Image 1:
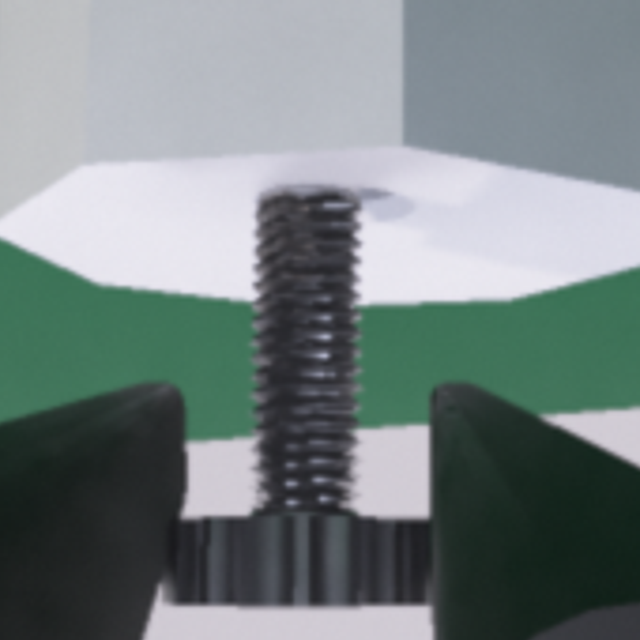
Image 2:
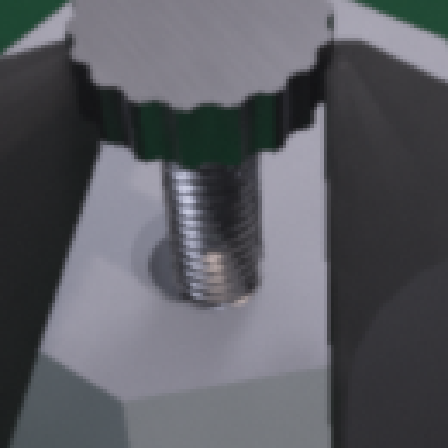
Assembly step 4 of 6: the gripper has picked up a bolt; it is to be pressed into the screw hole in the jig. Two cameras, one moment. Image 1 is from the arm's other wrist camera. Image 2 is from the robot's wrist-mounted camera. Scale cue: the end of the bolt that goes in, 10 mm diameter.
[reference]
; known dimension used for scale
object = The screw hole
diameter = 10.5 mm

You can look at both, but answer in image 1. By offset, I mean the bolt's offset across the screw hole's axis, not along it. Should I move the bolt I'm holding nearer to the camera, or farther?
I should move it farther.

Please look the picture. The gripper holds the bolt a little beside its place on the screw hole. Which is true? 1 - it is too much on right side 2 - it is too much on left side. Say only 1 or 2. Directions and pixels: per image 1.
2

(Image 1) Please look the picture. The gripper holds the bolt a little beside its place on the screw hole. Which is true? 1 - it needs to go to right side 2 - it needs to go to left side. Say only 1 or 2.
1

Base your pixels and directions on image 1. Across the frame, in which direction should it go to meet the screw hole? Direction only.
right
